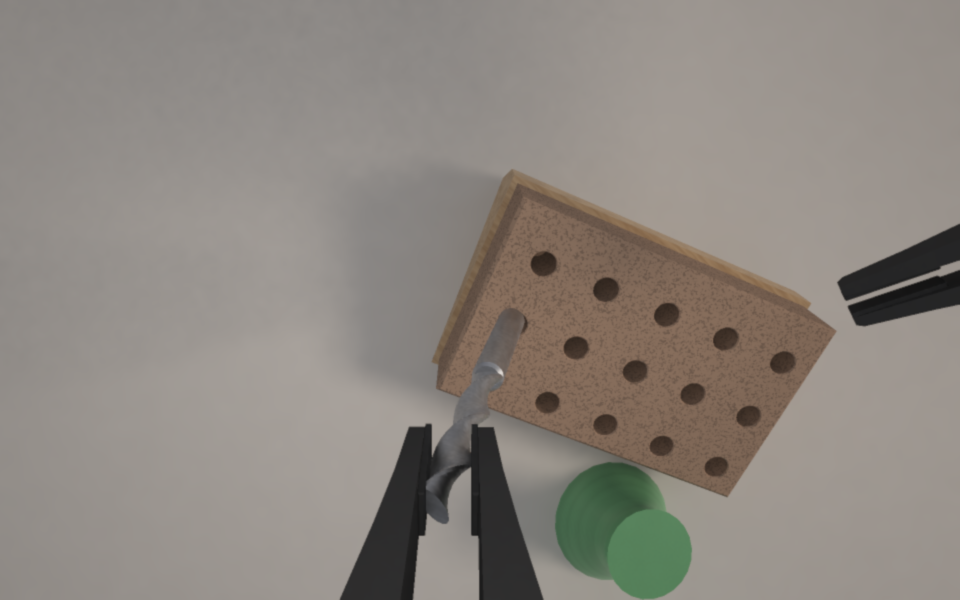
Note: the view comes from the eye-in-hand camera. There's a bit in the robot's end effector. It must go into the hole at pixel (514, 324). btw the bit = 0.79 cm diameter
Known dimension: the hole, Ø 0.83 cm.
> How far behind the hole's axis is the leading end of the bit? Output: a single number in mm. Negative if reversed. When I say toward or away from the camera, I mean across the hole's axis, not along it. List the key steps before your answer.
Leading end at [511, 319], hole at [514, 324]
Gap along the axis ≈ 14.7 mm
Pushed straight in, it lands at [509, 302]
Its miss has a component of 22.2 px toward the viewer
Scale that way ≈ 2.85 px/mm
Offset = 22.2 / 2.85 = 7.8 mm
=> -7.8
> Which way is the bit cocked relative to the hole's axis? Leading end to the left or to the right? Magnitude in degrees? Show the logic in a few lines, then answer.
Leading end at [511, 319]
50 mm back along its center line: [481, 390]
If it were straight, that would be at [524, 398]
The difference has a component of 40.9 px to the left
At about 4.28 px/mm, that's 40.9 / 4.28 = 9.6 mm
Its tail end leans asin(9.6 / 50) = 11° that way, so its leading end points to the right
=> 11° right
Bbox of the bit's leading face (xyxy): [501, 309, 522, 329]
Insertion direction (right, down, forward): [-0.02, -0.34, 0.94]
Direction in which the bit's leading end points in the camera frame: [0.18, -0.30, 0.93]
